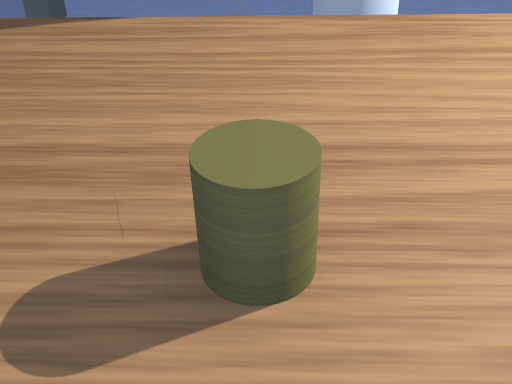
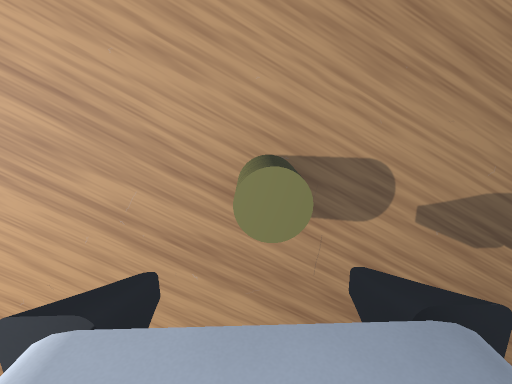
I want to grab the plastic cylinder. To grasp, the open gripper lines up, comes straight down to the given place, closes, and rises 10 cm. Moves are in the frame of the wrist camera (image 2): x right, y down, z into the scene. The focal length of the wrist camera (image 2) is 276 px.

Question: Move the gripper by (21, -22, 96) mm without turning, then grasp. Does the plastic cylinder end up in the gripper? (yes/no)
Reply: yes

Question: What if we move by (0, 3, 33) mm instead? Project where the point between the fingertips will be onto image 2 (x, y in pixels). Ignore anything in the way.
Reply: (255, 268)

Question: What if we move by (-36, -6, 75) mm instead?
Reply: (203, 238)

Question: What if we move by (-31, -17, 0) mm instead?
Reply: (181, 242)

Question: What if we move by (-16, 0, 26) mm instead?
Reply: (224, 266)
